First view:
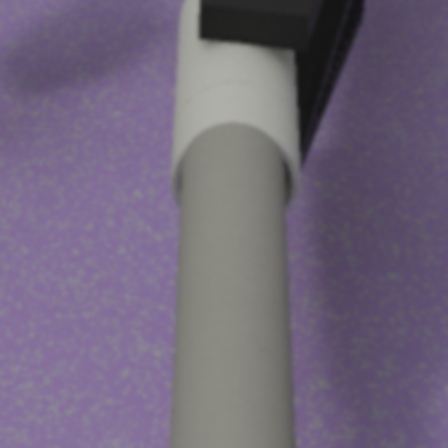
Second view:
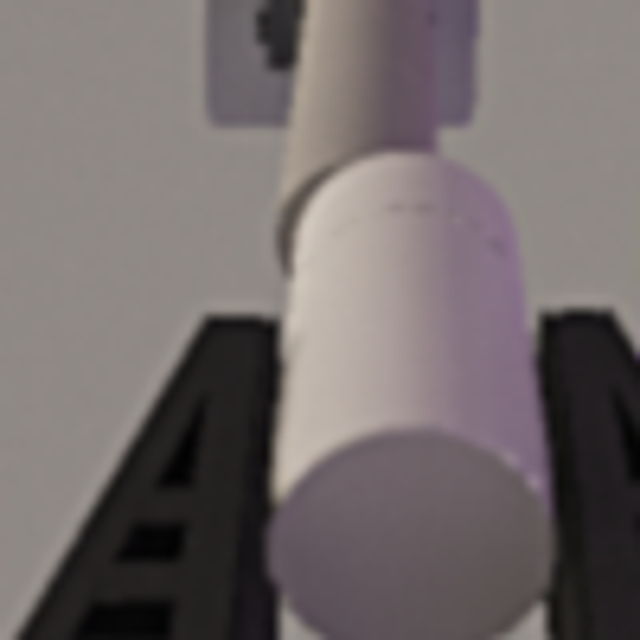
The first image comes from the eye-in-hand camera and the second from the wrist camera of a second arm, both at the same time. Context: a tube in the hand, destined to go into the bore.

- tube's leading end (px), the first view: (232, 167)
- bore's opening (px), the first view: (235, 186)
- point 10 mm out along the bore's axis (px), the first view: (235, 229)
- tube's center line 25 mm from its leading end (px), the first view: (232, 284)
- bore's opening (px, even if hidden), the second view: (407, 253)
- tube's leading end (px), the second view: (358, 240)
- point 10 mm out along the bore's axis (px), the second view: (406, 205)
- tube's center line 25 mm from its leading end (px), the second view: (364, 131)
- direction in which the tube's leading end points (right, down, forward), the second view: [-0.01, 0.47, -0.88]
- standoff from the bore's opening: 1.6 mm
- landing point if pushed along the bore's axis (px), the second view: (358, 247)
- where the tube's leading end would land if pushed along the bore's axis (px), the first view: (232, 161)
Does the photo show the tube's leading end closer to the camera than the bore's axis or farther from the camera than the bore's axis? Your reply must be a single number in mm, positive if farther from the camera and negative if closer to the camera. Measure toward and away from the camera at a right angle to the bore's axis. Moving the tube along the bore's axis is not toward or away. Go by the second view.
-0.5
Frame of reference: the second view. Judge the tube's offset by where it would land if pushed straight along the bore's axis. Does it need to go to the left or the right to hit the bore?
right
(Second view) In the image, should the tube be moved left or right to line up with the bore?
Right
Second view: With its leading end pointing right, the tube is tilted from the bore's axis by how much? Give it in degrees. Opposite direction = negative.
0
